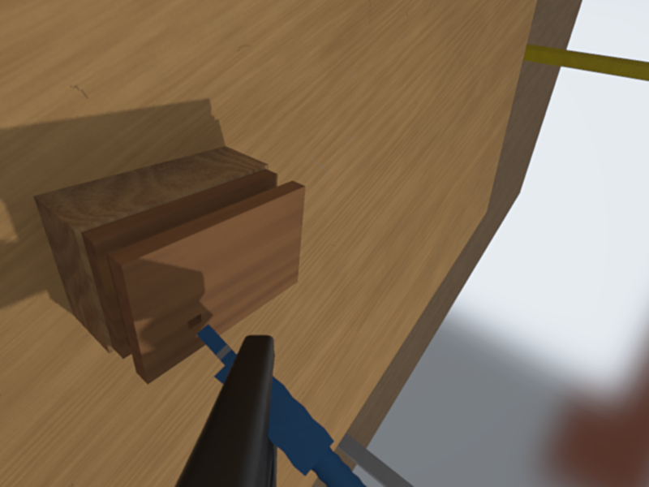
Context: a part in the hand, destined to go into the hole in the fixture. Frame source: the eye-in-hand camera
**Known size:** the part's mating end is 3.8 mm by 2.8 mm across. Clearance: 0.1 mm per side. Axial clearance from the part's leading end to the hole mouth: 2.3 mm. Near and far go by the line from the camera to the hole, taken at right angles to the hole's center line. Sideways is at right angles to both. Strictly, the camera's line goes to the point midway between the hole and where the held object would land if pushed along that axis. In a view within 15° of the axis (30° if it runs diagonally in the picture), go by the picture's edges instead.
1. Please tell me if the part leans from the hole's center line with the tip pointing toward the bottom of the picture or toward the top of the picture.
Up

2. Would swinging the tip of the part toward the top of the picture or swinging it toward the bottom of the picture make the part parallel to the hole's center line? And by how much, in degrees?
Down, 8 degrees

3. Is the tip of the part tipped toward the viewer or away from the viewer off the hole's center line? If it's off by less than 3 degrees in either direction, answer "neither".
Toward

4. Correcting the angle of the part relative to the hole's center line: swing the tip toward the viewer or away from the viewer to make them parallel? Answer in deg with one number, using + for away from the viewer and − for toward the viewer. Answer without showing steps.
20

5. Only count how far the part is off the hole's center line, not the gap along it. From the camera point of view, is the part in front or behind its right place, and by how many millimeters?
Behind, 2.1 mm

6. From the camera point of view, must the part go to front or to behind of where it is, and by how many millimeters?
To front, 2.1 mm

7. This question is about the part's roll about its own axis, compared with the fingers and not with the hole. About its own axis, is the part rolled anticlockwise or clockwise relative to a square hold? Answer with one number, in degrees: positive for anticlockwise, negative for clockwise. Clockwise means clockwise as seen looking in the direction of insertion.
28

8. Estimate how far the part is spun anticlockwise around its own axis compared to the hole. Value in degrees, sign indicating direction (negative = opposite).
27

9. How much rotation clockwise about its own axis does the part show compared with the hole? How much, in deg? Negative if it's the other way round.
-27
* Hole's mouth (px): (194,321)
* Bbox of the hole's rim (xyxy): [187, 313, 201, 329]
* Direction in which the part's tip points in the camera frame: [-0.72, -0.65, 0.24]
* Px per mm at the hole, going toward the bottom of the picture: 4.1
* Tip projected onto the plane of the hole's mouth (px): (197,325)
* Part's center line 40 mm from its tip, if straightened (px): (323,428)
